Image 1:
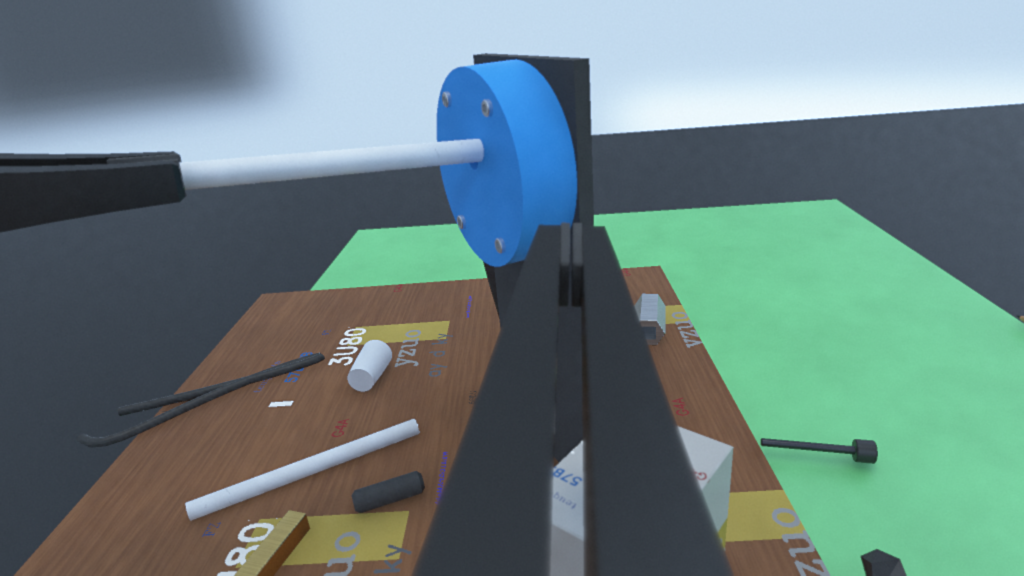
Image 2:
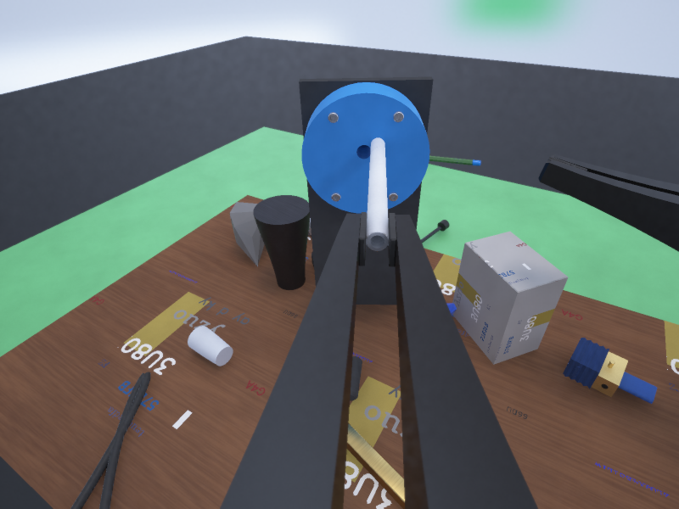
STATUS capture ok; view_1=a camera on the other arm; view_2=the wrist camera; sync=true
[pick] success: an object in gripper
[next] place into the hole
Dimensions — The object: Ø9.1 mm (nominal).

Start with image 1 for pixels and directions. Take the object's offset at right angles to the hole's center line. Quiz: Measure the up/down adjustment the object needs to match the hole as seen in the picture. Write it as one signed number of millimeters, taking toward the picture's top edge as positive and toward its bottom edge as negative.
-3 mm

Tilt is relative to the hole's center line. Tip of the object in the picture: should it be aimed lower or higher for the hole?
higher

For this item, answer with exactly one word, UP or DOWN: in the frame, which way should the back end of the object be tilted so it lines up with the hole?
DOWN

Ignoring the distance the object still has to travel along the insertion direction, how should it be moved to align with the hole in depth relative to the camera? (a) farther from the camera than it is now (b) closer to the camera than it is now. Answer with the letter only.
a
